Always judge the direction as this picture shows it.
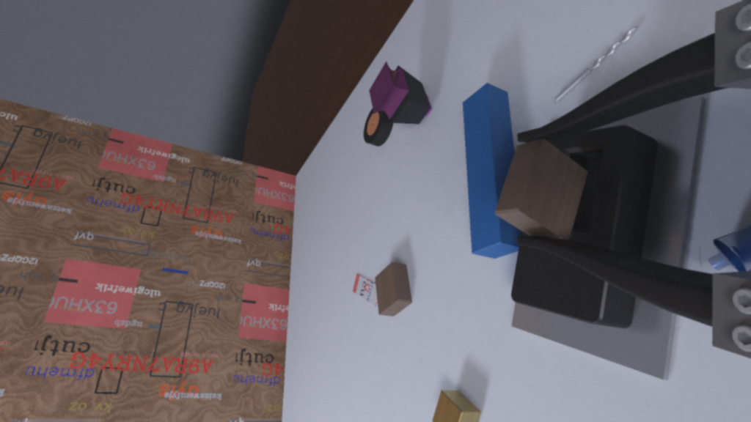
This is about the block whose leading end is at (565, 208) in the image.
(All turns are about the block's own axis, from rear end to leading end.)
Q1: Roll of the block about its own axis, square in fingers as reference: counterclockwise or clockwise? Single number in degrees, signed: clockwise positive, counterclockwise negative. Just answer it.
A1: -7
